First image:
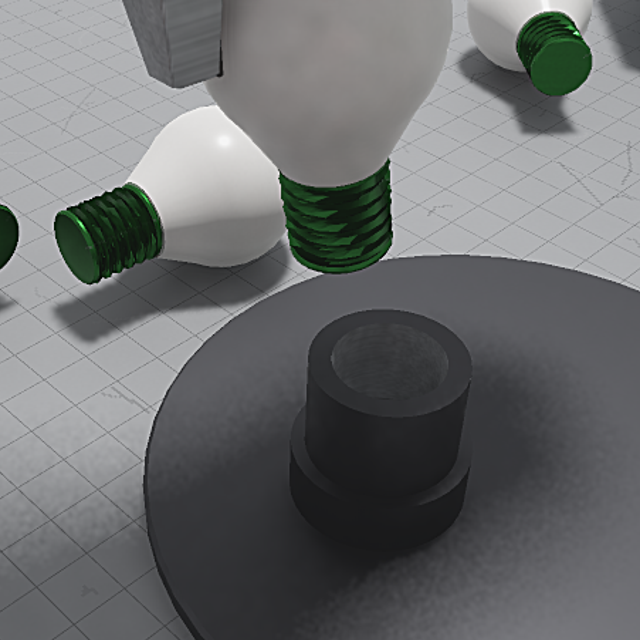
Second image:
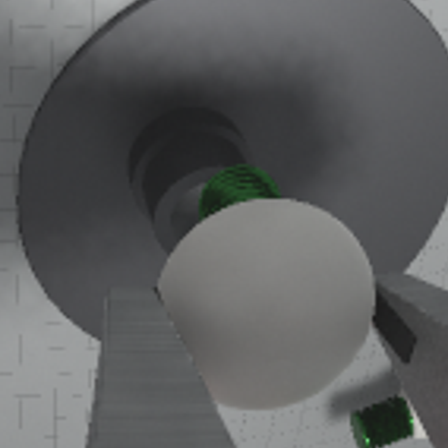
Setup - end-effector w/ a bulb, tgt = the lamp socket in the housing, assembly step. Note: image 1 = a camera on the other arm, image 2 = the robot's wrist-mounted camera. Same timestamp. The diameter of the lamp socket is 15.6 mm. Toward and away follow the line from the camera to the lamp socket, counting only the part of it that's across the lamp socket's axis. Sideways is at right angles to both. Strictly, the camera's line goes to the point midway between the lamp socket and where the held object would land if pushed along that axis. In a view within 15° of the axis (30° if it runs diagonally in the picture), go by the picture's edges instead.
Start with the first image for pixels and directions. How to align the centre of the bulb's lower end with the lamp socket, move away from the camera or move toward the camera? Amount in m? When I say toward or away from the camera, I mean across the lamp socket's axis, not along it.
0.008 m toward
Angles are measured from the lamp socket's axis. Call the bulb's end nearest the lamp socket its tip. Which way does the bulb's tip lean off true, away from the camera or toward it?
Away
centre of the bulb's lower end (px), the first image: (341, 242)
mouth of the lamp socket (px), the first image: (389, 360)
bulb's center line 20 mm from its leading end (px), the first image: (328, 109)
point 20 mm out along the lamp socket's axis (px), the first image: (403, 235)
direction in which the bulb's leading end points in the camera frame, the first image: [0.12, 0.69, 0.71]
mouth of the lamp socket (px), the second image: (210, 216)
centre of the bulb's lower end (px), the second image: (238, 199)
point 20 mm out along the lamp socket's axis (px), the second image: (236, 276)
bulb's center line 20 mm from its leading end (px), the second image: (254, 261)
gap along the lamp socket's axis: 0.013 m
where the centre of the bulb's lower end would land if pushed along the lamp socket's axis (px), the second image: (221, 165)
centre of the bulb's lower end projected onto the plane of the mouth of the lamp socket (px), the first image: (336, 318)
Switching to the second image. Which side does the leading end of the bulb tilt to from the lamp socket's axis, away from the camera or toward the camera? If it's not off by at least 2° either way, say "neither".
away
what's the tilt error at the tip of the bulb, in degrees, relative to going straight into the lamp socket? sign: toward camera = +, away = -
-6°
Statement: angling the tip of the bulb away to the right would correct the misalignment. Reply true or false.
false
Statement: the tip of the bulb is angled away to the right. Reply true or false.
true
